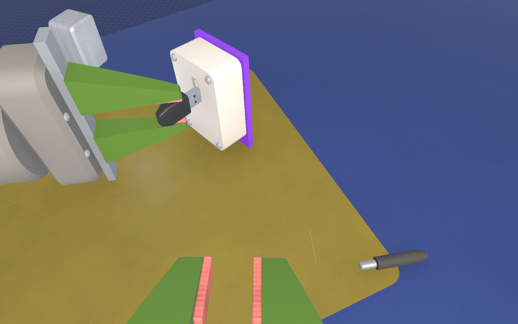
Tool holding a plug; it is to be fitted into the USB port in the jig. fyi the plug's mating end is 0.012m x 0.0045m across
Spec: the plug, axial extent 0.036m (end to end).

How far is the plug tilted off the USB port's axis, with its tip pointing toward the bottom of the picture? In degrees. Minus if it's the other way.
-3.3
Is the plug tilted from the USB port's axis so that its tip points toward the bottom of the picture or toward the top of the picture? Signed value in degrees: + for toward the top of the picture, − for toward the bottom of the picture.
3.3
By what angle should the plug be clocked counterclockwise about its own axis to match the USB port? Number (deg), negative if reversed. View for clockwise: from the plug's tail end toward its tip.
3.9
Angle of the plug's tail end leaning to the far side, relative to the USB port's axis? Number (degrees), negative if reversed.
-2.5
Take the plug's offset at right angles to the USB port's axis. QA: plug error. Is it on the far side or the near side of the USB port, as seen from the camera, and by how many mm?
Near side, 7.0 mm
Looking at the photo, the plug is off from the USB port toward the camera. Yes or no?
Yes
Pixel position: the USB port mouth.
(195, 86)
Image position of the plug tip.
(198, 93)
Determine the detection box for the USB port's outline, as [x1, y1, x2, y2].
[192, 77, 199, 95]
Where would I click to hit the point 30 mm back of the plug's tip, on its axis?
(166, 115)
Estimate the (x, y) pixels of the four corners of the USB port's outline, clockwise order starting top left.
(192, 77), (196, 80), (199, 95), (195, 92)
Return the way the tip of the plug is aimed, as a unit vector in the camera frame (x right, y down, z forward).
[0.66, -0.59, 0.47]
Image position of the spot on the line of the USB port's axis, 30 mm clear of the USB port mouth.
(161, 105)
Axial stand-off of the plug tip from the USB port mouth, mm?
4.0 mm
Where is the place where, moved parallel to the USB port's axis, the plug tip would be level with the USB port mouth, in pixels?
(203, 91)
